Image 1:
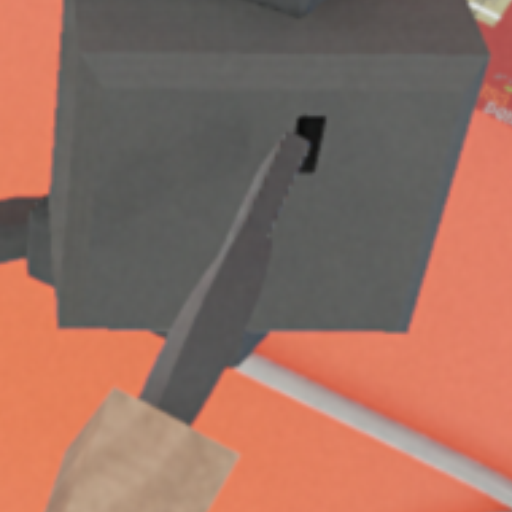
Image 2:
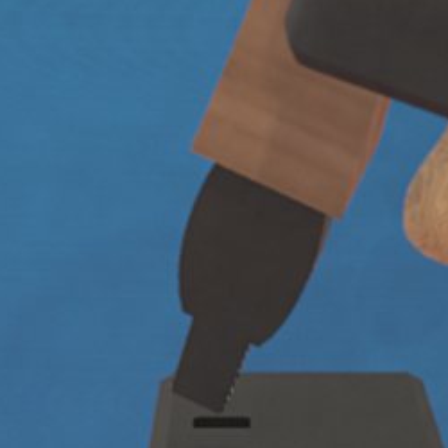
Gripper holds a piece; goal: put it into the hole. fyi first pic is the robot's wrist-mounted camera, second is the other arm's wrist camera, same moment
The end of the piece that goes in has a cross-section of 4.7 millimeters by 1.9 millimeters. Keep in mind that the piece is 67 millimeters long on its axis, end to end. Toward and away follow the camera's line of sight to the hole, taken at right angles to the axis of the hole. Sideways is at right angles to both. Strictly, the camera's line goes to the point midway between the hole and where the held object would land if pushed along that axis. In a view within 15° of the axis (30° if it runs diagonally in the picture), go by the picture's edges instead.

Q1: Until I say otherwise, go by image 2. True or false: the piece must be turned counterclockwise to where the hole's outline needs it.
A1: True
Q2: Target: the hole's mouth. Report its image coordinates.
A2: [221, 422]
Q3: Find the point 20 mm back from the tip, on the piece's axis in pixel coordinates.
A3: [264, 212]
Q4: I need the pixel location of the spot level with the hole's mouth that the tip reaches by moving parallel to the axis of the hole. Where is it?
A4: [200, 435]
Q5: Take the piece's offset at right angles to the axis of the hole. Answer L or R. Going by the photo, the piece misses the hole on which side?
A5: L
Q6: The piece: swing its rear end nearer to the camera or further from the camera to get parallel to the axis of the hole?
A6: Further
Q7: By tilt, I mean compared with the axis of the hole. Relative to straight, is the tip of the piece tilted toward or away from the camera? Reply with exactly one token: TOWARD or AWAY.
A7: AWAY
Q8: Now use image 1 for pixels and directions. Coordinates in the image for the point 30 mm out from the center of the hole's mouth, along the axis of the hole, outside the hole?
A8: [383, 444]
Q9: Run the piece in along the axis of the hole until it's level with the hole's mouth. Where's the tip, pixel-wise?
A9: [277, 123]
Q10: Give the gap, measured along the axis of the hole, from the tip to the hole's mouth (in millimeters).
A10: 4
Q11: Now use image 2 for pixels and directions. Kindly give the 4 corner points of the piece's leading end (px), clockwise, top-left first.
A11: [177, 375], [229, 399], [221, 415], [168, 391]
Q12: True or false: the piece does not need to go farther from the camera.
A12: False
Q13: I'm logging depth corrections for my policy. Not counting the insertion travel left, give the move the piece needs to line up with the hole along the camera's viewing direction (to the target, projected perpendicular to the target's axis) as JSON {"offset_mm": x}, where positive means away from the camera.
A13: {"offset_mm": 2}
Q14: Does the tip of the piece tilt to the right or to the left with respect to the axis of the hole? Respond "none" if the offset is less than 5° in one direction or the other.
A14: Left
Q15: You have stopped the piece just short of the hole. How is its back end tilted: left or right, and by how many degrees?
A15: Right, 13.7°
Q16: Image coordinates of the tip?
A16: [199, 395]
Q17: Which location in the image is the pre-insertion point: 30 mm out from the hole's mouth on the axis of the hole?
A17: [215, 44]
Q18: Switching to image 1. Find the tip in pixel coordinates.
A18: [285, 154]
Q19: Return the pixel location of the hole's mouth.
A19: [306, 145]
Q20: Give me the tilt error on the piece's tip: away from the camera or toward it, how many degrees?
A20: Toward the camera, 5.9°
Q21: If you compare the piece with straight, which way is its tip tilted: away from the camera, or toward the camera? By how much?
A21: Toward the camera, 5.9 degrees
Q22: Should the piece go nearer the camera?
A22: No
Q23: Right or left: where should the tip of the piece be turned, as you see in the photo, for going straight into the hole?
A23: left
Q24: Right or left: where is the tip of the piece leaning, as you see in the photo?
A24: right
